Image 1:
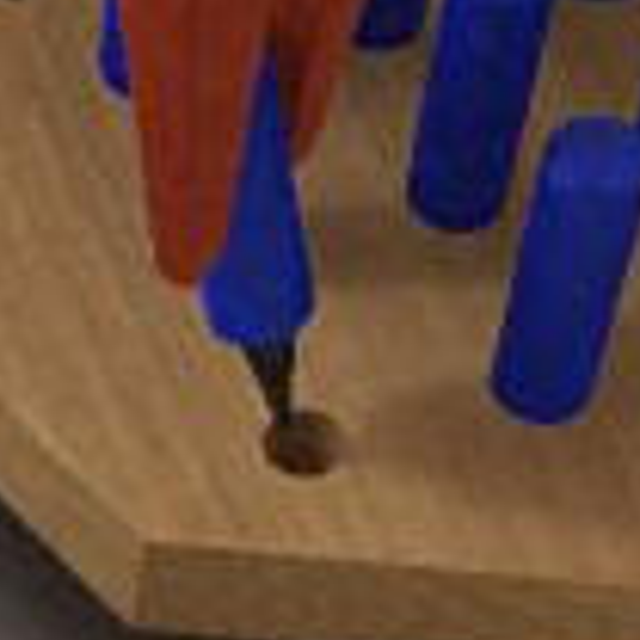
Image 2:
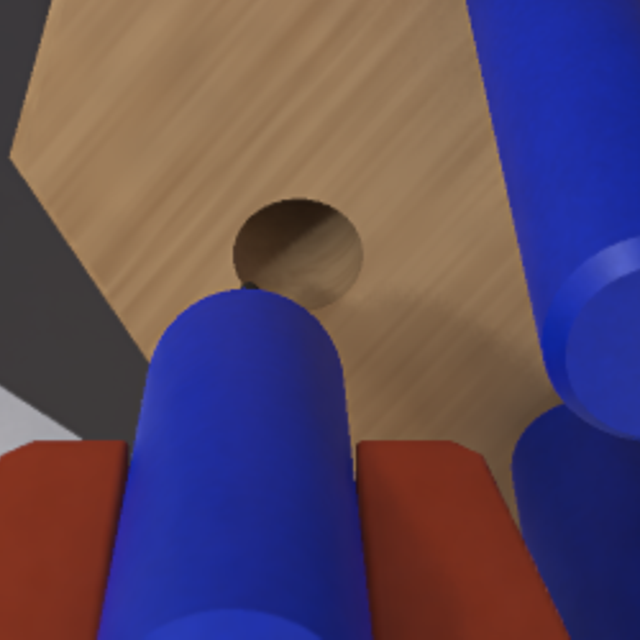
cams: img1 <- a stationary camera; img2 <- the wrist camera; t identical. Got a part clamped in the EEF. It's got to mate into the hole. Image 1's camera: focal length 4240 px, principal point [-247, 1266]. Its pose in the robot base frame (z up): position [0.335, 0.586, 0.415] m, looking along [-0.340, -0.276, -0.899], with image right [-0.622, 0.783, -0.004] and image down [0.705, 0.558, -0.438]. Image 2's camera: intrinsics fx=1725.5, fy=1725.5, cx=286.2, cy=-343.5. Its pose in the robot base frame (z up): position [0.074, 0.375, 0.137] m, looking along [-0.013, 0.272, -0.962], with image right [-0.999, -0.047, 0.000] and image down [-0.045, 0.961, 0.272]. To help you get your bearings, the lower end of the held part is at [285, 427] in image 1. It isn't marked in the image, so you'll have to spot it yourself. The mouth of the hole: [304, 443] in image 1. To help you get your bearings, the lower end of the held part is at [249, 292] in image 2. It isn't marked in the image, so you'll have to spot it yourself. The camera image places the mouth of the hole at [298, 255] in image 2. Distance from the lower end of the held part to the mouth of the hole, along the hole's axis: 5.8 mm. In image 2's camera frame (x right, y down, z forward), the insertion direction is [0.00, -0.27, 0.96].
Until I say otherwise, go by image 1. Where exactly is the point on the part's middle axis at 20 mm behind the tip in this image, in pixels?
[257, 289]

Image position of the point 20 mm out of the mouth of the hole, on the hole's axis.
[325, 330]

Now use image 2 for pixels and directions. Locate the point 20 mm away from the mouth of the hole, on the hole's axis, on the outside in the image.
[300, 450]

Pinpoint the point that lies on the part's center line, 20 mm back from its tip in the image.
[244, 406]

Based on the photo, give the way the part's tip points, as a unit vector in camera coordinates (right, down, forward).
[-0.01, 0.03, 1.00]

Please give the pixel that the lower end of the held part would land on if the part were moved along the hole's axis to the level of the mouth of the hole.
[251, 242]

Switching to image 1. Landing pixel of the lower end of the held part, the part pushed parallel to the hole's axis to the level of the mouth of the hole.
[279, 459]

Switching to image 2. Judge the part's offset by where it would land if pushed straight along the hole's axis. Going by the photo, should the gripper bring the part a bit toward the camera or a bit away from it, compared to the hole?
A bit away from the camera, 1.1 mm.

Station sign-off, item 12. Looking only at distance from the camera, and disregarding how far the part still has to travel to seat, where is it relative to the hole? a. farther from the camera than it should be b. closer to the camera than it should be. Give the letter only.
b

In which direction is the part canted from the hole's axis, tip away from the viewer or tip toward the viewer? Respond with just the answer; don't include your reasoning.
away
